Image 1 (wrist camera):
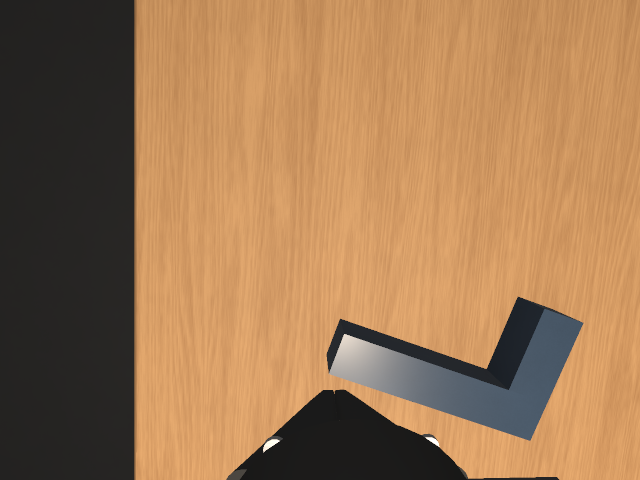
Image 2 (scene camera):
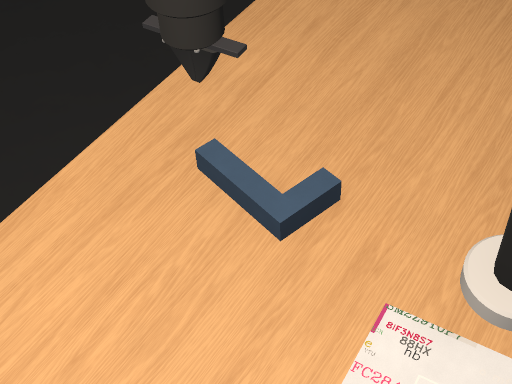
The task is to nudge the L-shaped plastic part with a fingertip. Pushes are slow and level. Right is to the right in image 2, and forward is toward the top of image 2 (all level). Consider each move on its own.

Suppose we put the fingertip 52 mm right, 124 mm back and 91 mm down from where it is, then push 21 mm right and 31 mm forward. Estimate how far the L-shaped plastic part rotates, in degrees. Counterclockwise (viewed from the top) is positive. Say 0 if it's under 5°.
19

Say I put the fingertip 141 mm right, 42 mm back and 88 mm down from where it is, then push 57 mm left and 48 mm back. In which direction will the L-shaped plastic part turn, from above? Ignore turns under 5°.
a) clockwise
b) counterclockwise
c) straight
a

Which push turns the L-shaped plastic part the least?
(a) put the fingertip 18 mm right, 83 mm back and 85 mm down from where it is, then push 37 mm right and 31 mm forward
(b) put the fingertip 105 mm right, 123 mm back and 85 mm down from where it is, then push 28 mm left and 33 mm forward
(b)

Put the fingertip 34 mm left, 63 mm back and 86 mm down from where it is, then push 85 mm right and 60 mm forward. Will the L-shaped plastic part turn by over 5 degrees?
Yes.

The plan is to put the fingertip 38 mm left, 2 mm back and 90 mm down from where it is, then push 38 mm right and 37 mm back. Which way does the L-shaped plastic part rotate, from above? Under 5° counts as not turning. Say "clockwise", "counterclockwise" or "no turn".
no turn

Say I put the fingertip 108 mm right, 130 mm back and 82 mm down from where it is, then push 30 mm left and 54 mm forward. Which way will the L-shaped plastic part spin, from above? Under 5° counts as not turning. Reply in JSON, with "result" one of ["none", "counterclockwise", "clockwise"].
{"result": "counterclockwise"}

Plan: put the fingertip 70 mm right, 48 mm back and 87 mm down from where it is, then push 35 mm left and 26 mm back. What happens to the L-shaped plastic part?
It slides, and turns counterclockwise by about 20° (seen from above).

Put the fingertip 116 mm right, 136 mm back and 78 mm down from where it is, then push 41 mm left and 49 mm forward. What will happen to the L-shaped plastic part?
It slides along with almost no turn.

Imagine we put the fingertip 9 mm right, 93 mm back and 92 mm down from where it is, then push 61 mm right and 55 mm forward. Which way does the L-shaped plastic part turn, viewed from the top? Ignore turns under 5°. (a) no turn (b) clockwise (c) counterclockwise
b

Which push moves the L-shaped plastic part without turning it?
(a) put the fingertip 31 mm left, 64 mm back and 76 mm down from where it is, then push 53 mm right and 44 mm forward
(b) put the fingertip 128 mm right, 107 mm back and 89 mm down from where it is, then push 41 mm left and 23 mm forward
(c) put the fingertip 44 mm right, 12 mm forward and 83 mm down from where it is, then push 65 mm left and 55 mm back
(b)

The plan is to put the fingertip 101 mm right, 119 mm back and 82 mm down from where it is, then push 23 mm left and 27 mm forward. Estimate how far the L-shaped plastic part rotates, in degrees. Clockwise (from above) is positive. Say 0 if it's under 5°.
0

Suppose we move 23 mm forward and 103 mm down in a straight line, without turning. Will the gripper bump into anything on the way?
Yes.
